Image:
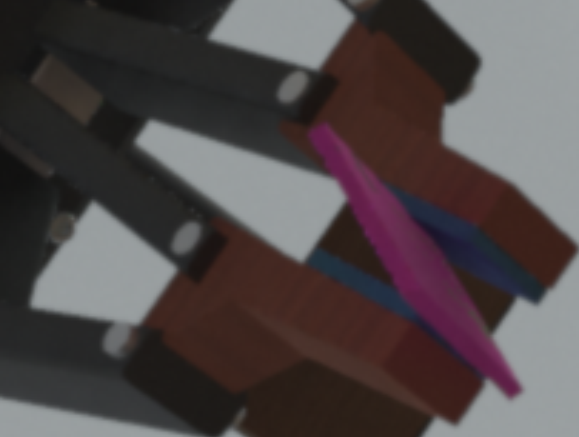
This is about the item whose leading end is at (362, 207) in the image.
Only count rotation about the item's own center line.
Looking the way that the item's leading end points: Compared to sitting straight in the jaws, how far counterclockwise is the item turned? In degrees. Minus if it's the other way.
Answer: 24
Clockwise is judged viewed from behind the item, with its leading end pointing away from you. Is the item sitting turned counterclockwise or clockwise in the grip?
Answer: Counterclockwise
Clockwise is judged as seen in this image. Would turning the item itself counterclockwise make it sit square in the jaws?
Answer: Yes
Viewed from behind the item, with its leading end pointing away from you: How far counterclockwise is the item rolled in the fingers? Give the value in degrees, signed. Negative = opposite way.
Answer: 24
